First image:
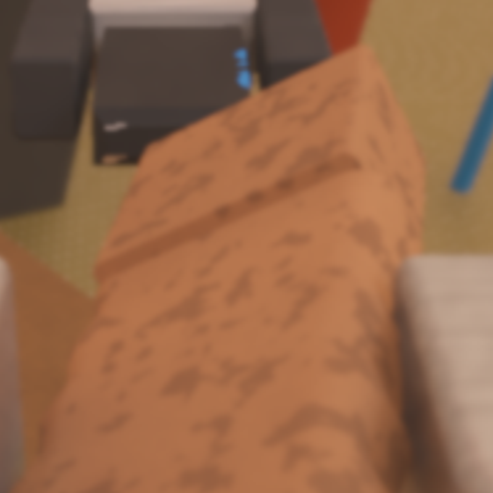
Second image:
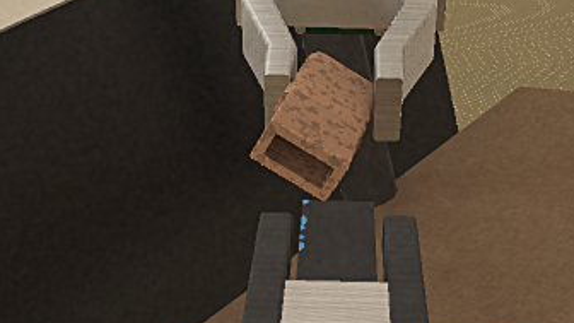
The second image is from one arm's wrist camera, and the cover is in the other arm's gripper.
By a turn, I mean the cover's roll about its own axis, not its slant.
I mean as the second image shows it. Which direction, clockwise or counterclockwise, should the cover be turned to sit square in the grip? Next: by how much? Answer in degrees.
29 deg counterclockwise
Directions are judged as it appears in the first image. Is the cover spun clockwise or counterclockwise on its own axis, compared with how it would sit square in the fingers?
Counterclockwise
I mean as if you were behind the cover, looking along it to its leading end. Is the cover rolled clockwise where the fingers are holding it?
No
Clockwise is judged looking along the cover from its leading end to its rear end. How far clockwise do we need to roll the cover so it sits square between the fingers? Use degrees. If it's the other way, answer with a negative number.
-29
